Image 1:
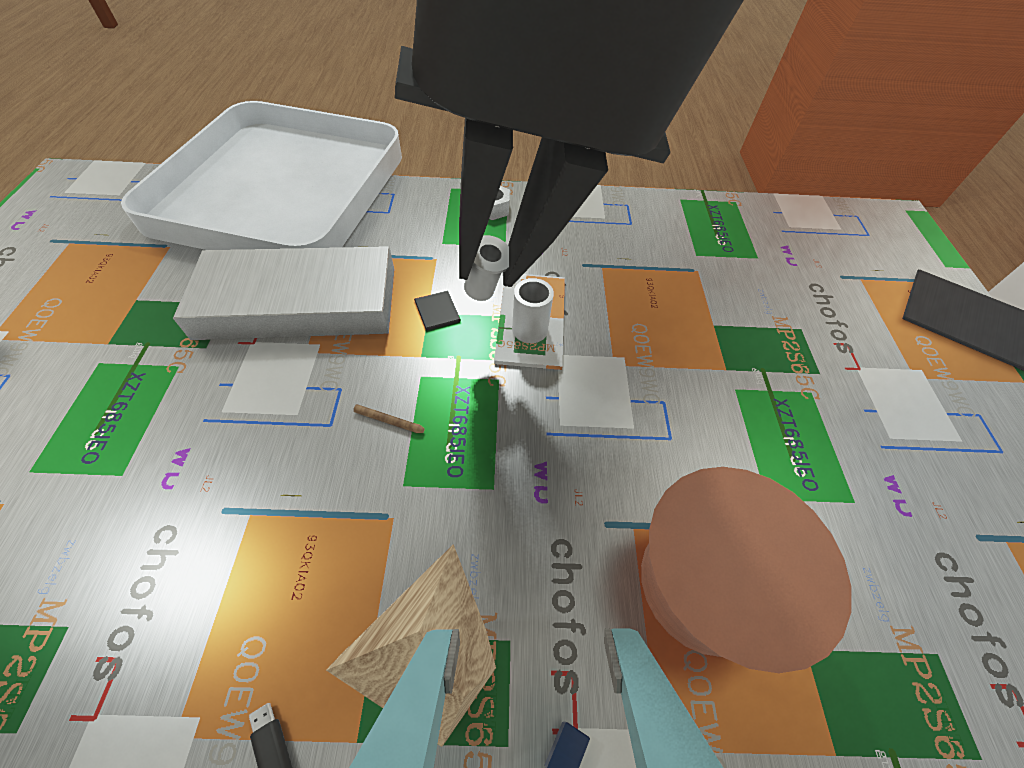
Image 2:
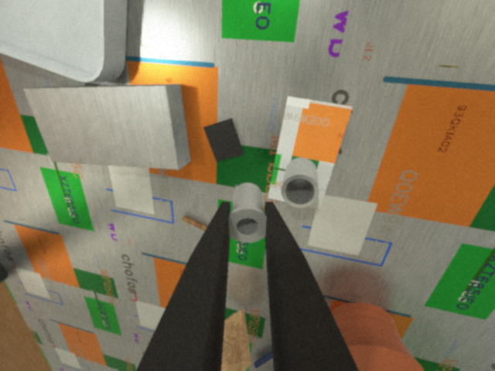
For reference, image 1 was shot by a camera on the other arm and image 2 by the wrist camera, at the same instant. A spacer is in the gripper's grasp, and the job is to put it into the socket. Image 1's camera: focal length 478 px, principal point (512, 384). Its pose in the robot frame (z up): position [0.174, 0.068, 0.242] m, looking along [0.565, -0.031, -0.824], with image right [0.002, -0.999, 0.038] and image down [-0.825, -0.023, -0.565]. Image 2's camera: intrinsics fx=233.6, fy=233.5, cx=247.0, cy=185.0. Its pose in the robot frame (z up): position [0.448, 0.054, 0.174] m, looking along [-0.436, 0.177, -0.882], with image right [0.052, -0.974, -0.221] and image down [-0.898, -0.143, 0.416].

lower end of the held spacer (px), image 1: (479, 288)
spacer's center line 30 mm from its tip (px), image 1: (490, 253)
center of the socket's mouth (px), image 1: (533, 292)
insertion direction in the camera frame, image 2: [0.22, -0.42, 0.88]

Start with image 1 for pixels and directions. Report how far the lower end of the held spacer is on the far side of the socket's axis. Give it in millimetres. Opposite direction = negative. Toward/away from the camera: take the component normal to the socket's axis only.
-5.2

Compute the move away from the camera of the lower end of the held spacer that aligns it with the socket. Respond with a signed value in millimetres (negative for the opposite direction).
5.2

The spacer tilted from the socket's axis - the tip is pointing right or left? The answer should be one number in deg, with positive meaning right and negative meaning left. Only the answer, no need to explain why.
-13
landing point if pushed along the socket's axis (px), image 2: (249, 190)

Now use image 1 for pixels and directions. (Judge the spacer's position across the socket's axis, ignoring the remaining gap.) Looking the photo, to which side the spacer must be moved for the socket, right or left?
Right

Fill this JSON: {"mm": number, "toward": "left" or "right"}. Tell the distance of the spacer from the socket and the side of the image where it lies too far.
{"mm": 32.5, "toward": "left"}
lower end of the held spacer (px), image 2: (247, 194)
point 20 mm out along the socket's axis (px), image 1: (536, 266)

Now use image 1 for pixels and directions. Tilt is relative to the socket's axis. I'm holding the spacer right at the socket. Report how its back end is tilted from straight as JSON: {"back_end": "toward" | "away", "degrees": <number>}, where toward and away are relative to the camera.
{"back_end": "toward", "degrees": 7}

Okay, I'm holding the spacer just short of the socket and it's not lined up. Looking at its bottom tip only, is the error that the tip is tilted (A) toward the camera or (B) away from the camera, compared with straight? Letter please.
B
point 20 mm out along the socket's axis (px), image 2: (298, 207)
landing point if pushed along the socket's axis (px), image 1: (479, 296)
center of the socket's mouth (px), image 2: (299, 191)

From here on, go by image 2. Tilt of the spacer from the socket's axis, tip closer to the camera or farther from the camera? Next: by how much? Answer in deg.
closer, 5°

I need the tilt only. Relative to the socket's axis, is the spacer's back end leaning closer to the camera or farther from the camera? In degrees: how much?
farther, 5°
